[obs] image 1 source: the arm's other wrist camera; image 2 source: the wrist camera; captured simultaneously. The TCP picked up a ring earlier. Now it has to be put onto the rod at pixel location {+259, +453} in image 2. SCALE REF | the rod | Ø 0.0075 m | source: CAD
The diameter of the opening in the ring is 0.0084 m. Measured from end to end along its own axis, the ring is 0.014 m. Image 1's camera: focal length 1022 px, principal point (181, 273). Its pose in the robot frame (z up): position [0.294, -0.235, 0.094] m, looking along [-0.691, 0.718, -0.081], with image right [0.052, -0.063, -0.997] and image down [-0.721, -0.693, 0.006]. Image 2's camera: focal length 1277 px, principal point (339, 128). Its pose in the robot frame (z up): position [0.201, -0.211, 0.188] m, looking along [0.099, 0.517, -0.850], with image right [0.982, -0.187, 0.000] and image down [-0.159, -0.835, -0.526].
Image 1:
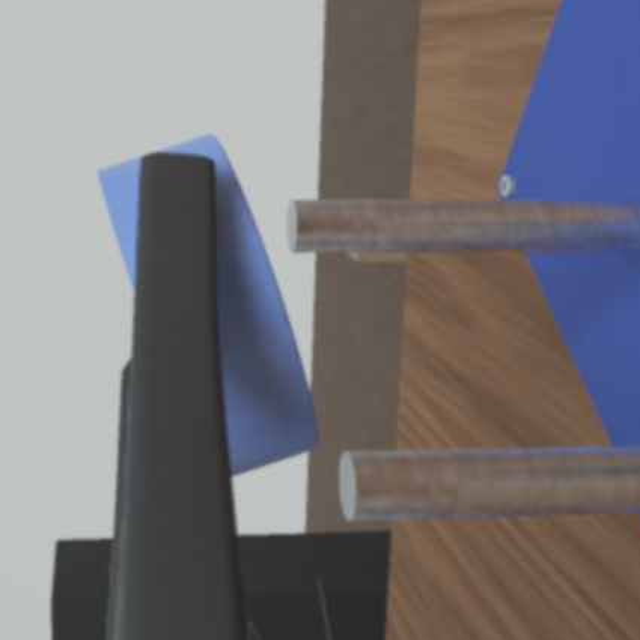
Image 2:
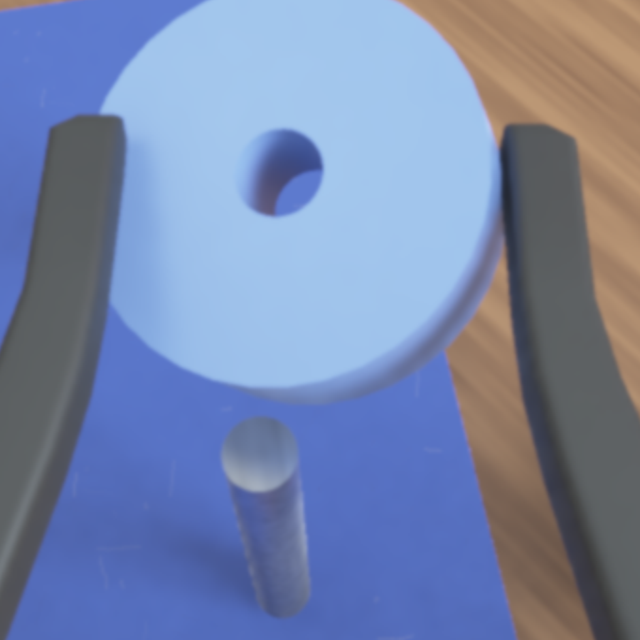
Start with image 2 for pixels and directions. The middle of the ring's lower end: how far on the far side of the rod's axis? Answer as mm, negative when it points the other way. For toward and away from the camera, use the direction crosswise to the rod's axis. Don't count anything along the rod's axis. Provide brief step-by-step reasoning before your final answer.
Image 2: leading end at (315, 210), rod at (259, 453)
Image 1: leading end at (261, 290), rod at (347, 485)
Let g be the gap along the axis, d the offset away from image 2's camera, and s the offset to the right in image 2
s ≈ 7.5 mm
In image 2 it looks 22.3 mm out along the axis: 0.31 g + 0.95 d - 0.09 s = 22.3
In image 1 it looks 8.6 mm out along the axis: 0.97 g + 0.11 d - 0.2 s = 8.6
Solving: g = 8.0 mm, d = 21.6 mm
So: 21.6
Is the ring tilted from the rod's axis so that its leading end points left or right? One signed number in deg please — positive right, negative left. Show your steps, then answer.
Leading end at (315, 210)
10 mm back along its center line: (289, 183)
If it were straight, that would be at (313, 160)
The difference has a component of 26.3 px left
At about 10.66 px/mm, that's 26.3 / 10.66 = 2.5 mm
Its back end leans asin(2.5 / 10) = 14° that way, so its leading end points right
So: 14
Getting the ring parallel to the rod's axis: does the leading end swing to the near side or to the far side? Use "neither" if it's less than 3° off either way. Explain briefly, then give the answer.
Leading end at (315, 210)
10 mm back along its center line: (289, 183)
If it were straight, that would be at (313, 160)
The difference has a component of 18.1 px to the near side
At about 9.25 px/mm, that's 18.1 / 9.25 = 2.0 mm
Its back end leans asin(2.0 / 10) = 12° that way, so its leading end points to the far side
So: Near side
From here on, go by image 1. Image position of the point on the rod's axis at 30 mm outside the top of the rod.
(71, 492)
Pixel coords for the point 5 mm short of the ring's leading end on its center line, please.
(221, 304)
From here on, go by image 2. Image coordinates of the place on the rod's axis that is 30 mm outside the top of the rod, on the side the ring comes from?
(239, 332)
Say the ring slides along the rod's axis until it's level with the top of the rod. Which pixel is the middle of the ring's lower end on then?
(316, 245)
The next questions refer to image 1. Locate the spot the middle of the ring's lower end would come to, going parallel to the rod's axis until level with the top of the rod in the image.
(328, 290)
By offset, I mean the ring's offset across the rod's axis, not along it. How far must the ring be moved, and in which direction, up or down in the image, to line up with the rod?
22.1 mm down
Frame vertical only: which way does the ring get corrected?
Toward the bottom
